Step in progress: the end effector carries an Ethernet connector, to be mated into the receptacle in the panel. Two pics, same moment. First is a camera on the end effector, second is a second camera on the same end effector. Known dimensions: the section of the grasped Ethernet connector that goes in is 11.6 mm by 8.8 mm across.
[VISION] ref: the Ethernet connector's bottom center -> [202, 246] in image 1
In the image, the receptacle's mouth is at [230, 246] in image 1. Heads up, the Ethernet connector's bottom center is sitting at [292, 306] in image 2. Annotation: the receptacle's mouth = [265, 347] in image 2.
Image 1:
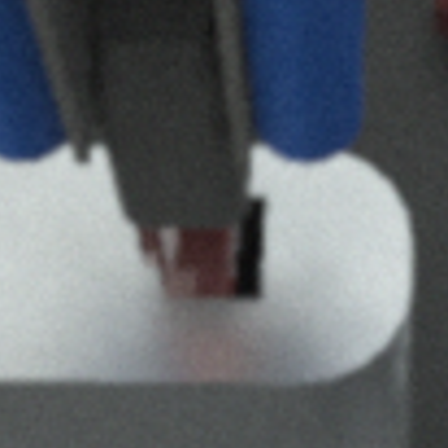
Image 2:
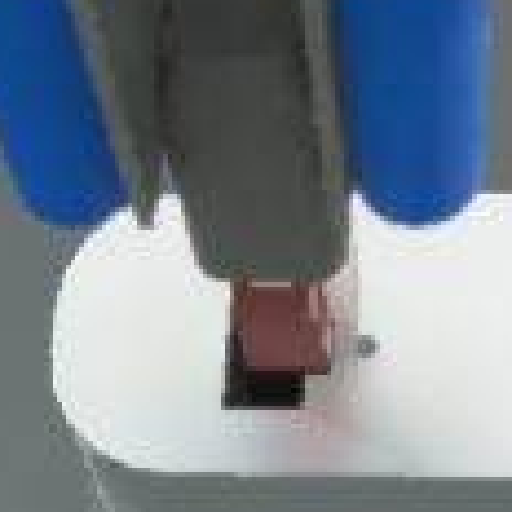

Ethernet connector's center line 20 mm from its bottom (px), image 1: [182, 134]
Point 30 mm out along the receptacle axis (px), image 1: [204, 71]
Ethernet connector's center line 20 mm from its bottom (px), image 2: [268, 170]
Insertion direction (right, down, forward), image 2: [0.07, 0.37, 0.93]
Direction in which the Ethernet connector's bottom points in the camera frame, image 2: [0.07, 0.37, 0.93]
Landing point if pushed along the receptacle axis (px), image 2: [296, 327]
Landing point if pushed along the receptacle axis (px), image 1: [205, 263]
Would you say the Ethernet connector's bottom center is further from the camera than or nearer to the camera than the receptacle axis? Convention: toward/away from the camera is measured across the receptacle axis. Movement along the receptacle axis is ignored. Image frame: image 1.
Nearer
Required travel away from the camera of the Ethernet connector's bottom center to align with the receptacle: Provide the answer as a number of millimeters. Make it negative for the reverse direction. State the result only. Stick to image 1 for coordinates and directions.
1
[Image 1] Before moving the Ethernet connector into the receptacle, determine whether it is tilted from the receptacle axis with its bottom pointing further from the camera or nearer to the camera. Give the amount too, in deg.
0 degrees
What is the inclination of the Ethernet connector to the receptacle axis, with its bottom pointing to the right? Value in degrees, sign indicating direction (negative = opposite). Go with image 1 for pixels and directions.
0
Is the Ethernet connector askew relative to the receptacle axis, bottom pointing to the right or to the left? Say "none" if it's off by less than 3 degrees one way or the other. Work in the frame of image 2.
none
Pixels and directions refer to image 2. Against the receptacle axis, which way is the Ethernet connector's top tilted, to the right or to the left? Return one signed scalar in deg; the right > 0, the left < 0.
0
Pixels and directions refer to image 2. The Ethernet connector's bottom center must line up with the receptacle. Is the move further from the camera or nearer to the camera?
Nearer
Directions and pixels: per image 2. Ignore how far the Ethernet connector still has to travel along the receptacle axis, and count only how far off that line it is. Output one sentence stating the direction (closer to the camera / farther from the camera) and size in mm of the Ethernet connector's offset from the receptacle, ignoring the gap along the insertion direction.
The Ethernet connector is 1 mm farther from the camera.
